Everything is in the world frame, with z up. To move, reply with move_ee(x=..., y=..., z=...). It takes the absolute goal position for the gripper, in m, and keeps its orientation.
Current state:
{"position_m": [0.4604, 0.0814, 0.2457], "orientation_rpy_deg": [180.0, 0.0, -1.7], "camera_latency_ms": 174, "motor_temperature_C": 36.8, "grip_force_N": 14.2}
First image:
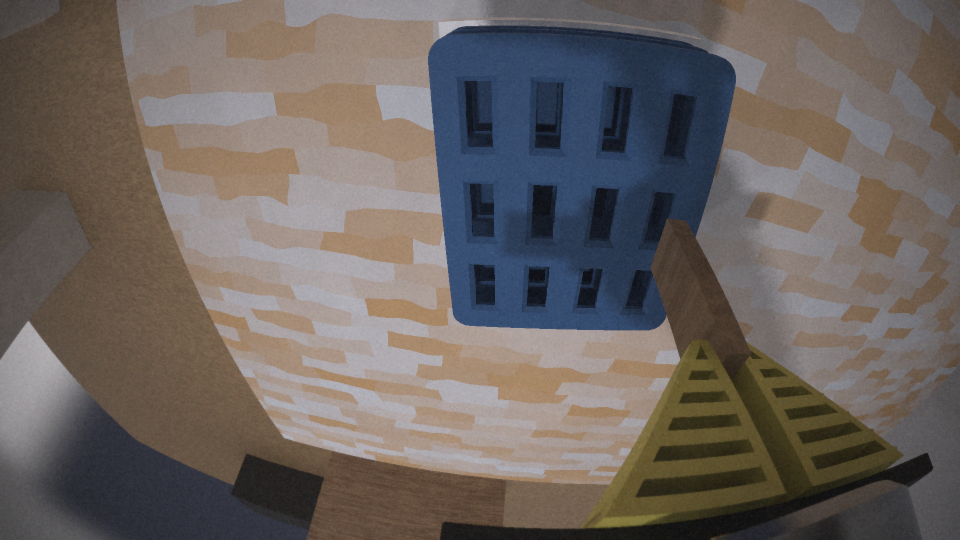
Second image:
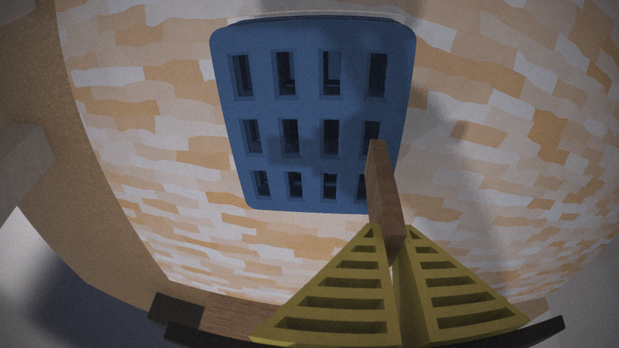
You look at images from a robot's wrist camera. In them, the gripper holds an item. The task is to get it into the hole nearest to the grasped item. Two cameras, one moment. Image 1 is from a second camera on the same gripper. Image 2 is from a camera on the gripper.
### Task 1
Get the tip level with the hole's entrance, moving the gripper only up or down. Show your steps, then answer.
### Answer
Now at [0.4604, 0.0814, 0.2457]
Move by [0.0000, 0.0000, -0.0098]
x: 0.4604 + 0.0000 = 0.4604
y: 0.0814 + 0.0000 = 0.0814
z: 0.2457 - 0.0098 = 0.2359
Answer: move_ee(x=0.4604, y=0.0814, z=0.2359)
